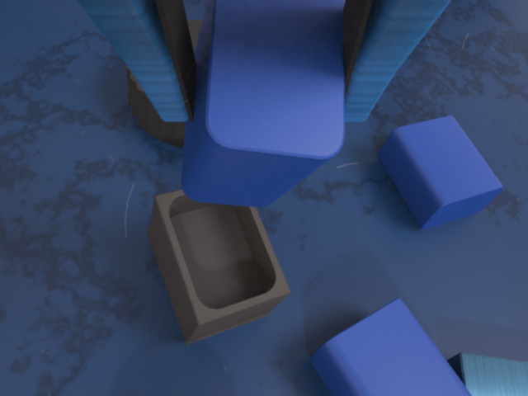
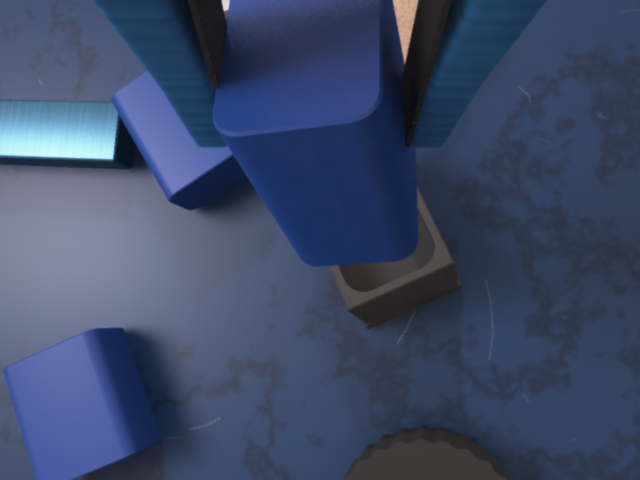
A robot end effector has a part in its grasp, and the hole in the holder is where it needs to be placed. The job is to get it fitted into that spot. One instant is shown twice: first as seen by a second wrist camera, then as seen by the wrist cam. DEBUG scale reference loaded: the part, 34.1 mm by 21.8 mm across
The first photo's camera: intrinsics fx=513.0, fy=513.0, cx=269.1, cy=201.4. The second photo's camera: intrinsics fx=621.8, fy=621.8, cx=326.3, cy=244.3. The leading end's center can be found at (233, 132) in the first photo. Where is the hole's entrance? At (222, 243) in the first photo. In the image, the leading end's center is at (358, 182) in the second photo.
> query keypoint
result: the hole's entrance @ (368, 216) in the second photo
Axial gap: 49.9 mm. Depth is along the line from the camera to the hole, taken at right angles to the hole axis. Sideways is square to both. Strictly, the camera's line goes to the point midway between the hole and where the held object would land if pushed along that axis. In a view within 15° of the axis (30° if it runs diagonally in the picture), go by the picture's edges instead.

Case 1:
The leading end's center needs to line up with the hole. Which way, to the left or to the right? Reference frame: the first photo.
Right
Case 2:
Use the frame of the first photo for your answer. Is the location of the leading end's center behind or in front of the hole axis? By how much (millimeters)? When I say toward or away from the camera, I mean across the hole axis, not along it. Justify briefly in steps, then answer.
The first photo: leading end at (233, 132), hole at (222, 243)
The second photo: leading end at (358, 182), hole at (368, 216)
Let g be the gap along the axis, d the offset away from the first photo's camera, and s the offset to the right in the first photo
s ≈ -8.5 mm
In the first photo it looks 23.9 mm out along the axis: 0.38 g + 0.92 d + 0.07 s = 23.9
In the second photo it looks 6.4 mm out along the axis: 0.33 g - 0.66 d + 0.68 s = 6.4
Solving: g = 49.4 mm, d = 6.2 mm
So: Behind, 6.2 mm
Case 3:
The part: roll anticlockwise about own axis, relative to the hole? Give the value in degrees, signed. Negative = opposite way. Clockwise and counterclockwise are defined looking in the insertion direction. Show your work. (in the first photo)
Across its leading end, its midline runs from (185, 126) to (278, 138)
Matched to the hole, that would run from (187, 143) to (276, 121)
So it's rolled about 21° clockwise
So: -21
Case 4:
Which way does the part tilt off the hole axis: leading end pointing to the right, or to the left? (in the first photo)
Left
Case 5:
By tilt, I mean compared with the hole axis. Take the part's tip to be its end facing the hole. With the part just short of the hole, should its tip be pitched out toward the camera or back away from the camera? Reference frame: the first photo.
Out toward the camera
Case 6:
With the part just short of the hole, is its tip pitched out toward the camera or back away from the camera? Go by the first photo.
Back away from the camera
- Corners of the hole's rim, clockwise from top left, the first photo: (163, 200), (238, 181), (281, 287), (203, 314)
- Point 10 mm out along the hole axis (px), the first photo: (228, 231)
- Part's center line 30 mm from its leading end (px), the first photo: (265, 75)
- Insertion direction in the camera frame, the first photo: [-0.25, 0.41, 0.88]
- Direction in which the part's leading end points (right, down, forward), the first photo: [-0.26, 0.20, 0.95]
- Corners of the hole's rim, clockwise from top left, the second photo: (300, 176), (384, 136), (442, 258), (352, 299)
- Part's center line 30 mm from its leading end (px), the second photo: (318, 72)
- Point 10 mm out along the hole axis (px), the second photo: (362, 204)
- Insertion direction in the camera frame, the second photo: [0.23, 0.24, 0.94]
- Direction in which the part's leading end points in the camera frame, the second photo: [0.24, 0.44, 0.86]
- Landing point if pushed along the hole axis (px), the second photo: (392, 245)
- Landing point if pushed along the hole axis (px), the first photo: (203, 216)
